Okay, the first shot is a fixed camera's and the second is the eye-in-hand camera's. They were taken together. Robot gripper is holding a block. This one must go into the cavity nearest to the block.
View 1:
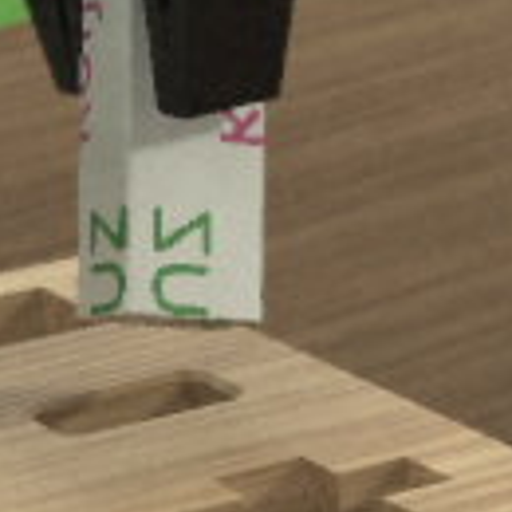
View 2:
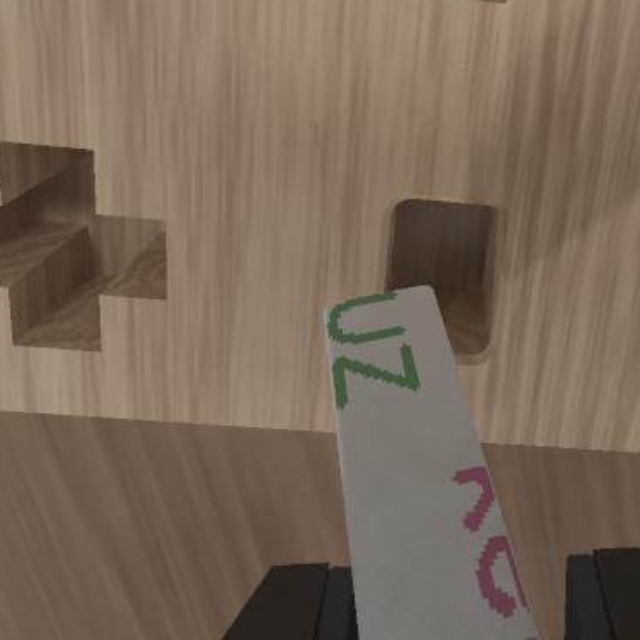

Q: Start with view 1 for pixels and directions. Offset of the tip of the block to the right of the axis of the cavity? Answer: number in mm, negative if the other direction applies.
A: 4.7
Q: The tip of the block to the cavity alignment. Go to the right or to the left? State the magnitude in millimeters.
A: Left, 4.7 mm
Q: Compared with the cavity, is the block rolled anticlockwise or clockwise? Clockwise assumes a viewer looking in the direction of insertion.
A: Anticlockwise
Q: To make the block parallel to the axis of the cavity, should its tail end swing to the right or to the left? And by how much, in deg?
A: Left, 8°
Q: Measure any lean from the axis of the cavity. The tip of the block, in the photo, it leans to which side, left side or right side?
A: left
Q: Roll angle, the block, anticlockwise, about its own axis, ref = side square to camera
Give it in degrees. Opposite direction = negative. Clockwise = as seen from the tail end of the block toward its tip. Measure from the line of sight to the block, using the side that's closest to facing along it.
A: 30
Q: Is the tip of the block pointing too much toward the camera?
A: Yes
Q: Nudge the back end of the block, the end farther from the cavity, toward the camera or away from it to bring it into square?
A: Toward the camera
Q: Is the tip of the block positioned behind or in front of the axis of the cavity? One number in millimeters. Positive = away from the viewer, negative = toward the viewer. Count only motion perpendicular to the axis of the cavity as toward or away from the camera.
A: -4.4
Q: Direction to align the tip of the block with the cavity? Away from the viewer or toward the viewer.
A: Away
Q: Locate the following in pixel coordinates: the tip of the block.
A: (169, 322)
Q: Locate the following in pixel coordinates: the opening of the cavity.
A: (133, 401)
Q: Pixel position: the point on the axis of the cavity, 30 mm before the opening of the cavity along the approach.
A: (97, 121)
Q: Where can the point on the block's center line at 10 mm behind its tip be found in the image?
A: (170, 225)
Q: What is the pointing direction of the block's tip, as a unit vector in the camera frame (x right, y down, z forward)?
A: [-0.01, 1.00, -0.07]
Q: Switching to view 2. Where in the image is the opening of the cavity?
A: (442, 283)
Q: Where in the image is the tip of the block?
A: (382, 349)
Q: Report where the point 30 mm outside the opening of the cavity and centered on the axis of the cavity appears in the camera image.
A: (441, 505)
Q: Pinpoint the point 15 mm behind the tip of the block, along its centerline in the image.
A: (411, 498)
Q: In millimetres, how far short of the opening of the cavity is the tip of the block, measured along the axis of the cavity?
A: 9.2 mm
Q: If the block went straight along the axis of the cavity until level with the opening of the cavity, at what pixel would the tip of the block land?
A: (390, 300)
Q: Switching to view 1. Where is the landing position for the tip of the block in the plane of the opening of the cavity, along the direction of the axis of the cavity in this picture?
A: (179, 407)
